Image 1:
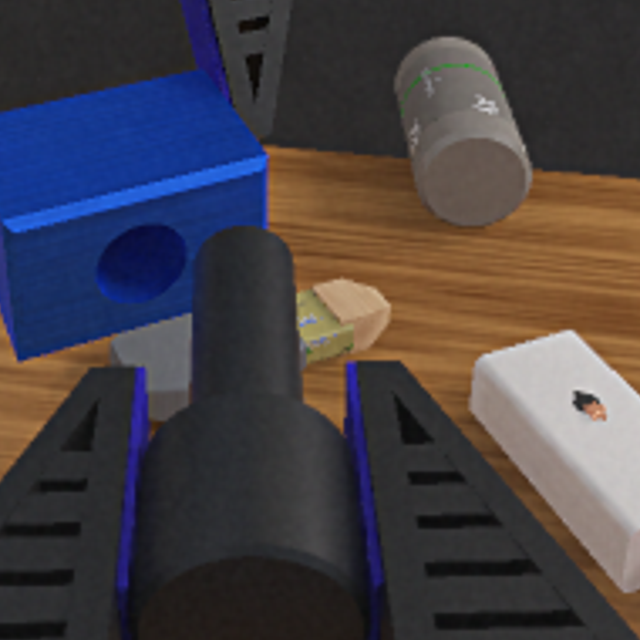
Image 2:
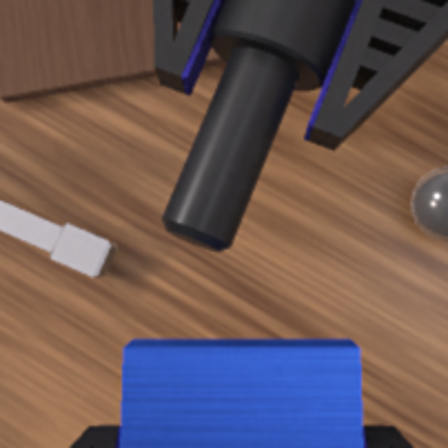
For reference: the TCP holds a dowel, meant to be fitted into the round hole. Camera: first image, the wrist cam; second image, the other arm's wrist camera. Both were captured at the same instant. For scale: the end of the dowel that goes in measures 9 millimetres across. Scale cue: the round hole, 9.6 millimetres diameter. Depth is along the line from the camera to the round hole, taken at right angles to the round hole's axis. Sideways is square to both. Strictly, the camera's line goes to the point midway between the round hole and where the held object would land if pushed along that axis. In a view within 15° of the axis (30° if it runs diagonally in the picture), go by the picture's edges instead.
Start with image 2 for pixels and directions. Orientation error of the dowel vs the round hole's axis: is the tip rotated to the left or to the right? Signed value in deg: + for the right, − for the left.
-22
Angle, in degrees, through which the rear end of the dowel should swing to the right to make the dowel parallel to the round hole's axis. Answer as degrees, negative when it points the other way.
-22
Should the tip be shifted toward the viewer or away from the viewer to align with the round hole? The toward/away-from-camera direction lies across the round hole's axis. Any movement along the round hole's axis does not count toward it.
Away
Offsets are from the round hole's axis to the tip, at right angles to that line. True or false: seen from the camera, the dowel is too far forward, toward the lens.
True
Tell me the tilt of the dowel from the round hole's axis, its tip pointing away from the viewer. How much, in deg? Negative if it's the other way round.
1
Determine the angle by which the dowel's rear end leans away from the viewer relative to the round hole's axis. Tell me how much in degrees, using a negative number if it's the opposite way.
-1
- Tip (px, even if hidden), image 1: [243, 258]
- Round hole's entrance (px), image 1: [142, 264]
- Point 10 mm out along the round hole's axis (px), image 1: [175, 329]
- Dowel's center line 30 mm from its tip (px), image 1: [248, 535]
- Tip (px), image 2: [192, 241]
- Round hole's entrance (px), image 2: [245, 340]
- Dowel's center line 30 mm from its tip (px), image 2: [283, 21]
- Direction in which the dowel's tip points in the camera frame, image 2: [-0.37, 0.91, -0.18]
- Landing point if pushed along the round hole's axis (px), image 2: [191, 339]
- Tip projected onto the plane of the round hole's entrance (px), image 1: [199, 189]
